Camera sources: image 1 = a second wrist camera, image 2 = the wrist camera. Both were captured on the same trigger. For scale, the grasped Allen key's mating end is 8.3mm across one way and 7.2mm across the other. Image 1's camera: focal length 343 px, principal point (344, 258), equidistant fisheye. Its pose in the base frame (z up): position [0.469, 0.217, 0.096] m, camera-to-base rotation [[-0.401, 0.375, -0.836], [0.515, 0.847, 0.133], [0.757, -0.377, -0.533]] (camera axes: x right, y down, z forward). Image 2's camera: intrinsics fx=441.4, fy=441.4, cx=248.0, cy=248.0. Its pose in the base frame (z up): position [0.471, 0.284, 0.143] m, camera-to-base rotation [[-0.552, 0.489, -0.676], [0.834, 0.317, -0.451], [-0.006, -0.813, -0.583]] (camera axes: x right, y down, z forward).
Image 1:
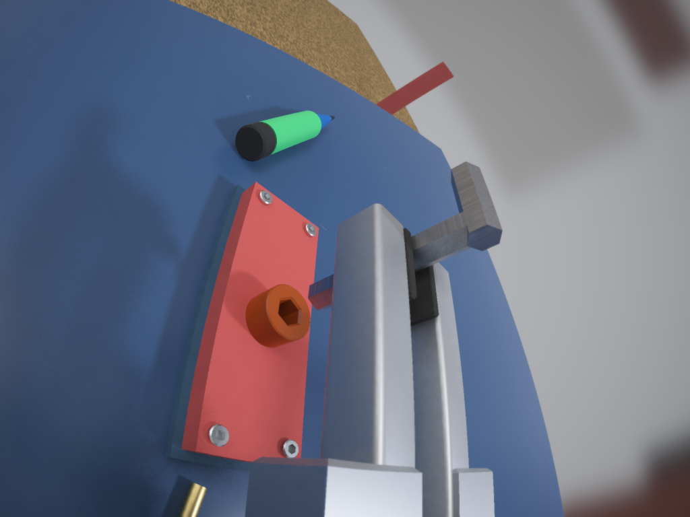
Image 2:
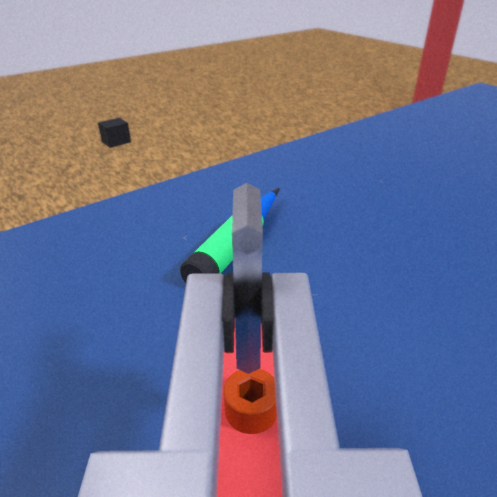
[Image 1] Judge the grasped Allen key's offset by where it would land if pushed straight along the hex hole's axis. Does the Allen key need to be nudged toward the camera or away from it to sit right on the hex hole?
Away from it

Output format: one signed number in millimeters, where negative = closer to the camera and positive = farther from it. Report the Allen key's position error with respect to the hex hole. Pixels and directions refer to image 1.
-1

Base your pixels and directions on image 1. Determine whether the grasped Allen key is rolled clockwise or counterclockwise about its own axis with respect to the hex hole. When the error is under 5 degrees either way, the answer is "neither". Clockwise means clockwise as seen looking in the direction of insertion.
neither

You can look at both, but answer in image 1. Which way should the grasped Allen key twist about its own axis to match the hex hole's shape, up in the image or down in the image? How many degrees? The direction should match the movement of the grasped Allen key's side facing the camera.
down, 2 degrees
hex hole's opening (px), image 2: (251, 389)
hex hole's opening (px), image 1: (290, 311)
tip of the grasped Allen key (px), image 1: (316, 297)
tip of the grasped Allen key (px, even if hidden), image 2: (248, 364)
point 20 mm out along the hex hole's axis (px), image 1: (339, 290)
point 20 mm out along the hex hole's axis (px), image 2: (251, 346)

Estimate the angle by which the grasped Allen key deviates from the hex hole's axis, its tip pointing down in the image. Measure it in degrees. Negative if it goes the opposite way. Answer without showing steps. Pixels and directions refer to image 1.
0

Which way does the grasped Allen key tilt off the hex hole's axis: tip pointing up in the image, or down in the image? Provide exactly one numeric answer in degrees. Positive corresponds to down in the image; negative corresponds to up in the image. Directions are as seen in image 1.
0
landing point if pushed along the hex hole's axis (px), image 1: (288, 310)
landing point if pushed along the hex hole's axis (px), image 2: (248, 389)
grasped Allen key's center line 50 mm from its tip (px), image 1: (486, 221)

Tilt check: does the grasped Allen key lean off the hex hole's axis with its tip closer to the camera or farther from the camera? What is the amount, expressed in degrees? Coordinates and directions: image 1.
0 degrees

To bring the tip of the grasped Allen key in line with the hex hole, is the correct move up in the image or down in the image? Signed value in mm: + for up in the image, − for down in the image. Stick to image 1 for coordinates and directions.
-1

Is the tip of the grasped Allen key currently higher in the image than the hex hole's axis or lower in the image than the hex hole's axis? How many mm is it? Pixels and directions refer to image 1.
higher, 1 mm
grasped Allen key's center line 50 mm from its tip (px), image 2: (247, 225)
